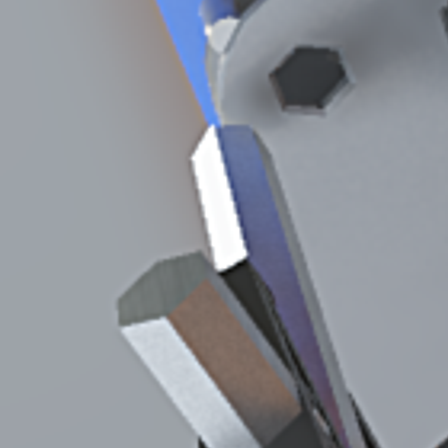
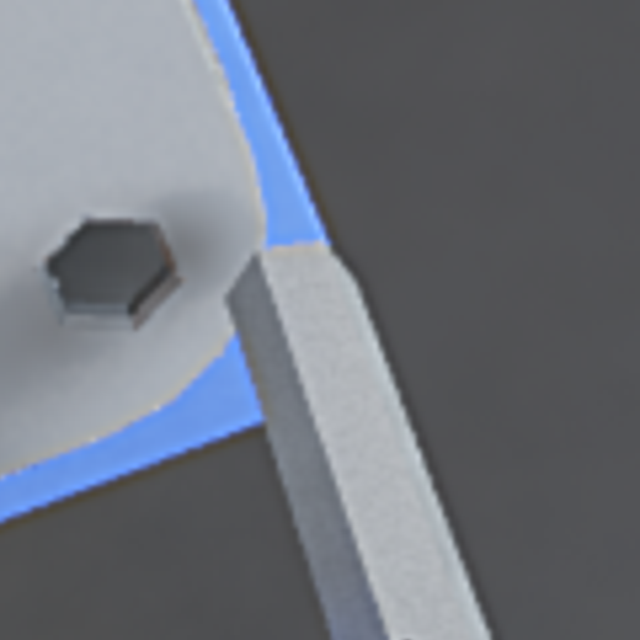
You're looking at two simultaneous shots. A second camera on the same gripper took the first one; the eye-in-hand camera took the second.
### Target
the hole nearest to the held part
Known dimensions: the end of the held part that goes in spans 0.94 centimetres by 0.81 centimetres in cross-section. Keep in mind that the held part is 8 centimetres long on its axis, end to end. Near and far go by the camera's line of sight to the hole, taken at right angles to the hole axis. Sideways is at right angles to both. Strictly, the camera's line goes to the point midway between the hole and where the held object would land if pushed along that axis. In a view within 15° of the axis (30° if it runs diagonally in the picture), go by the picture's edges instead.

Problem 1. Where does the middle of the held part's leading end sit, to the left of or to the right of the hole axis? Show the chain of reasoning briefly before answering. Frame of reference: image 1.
Tip at (231, 153), hole at (312, 80)
Gap along the axis ≈ 10.1 mm
Pushed straight in, it lands at (220, 116)
Its miss has a component of 99.2 px to the left
Scale that way ≈ 7.96 px/mm
Offset = 99.2 / 7.96 = 12.5 mm
=> left
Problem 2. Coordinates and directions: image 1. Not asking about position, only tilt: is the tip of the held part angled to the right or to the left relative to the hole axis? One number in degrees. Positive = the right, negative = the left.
0
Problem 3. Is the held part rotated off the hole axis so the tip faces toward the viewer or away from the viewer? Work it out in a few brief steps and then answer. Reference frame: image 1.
If it were straight, the held part would be seen about 30° from end-on
It's seen about 25° from end-on
Its tail end leans 30 - 25 = 5° toward the viewer, so its tip points away from the viewer
=> away
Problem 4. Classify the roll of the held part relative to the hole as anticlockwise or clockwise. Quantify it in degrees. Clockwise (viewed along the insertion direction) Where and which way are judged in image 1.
anticlockwise, 12 deg
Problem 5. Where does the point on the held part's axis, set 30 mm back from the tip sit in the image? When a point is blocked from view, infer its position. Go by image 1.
(262, 267)
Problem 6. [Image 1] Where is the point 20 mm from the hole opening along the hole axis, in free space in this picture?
(344, 154)
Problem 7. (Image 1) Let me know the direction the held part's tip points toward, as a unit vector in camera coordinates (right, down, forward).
[0.06, -0.35, 0.94]
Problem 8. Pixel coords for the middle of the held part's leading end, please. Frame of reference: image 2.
(288, 285)
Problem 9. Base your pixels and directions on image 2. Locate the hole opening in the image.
(108, 275)
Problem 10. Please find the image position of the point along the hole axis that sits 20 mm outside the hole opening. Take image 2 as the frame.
(145, 430)
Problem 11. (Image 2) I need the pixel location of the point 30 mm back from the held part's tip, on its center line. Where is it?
(387, 569)
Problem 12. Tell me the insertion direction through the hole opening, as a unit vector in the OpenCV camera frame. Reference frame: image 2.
[-0.05, -0.54, 0.84]
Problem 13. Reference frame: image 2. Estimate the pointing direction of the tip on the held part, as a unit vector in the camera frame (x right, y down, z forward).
[-0.09, -0.60, 0.80]
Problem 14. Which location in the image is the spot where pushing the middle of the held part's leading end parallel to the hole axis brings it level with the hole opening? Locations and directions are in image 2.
(263, 211)
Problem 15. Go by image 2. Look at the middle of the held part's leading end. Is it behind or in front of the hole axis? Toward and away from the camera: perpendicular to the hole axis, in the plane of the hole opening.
in front
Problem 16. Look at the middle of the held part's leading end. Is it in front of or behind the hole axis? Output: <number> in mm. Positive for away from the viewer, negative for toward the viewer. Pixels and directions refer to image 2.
-1.8
